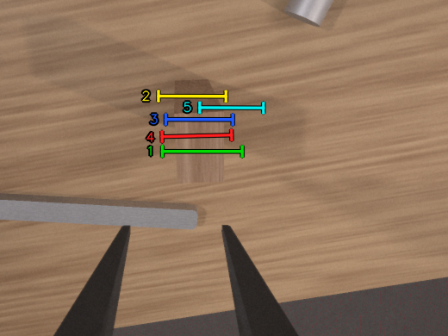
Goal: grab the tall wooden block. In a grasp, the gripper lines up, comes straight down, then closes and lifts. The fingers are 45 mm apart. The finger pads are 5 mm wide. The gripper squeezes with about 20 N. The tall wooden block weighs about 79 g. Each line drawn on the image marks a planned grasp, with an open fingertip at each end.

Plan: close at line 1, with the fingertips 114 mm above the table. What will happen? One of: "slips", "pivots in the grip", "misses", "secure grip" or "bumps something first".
misses
